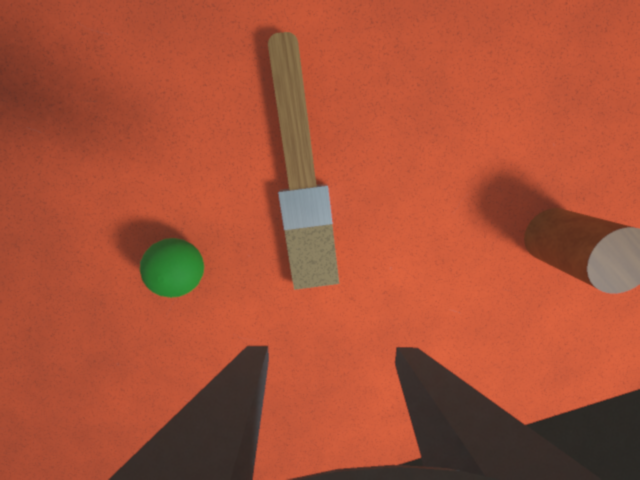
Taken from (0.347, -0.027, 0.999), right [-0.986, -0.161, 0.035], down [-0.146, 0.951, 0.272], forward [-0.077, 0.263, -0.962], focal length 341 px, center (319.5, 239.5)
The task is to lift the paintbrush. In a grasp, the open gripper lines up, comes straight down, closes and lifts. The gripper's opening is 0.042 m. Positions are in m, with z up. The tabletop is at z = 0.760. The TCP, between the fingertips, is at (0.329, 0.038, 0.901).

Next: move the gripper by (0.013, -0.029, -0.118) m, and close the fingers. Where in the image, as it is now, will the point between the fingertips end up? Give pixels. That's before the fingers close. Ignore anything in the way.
(307, 202)

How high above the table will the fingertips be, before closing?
0.023 m

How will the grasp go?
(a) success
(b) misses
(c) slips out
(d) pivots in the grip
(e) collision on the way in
b

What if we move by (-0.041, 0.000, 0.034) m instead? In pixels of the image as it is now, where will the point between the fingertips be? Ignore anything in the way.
(507, 457)

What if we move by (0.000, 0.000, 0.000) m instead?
(332, 353)

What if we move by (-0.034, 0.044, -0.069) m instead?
(369, 357)

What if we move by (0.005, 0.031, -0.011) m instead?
(304, 405)

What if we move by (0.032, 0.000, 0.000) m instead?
(236, 342)

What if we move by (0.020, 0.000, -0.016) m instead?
(277, 322)

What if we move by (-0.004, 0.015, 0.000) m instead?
(337, 393)
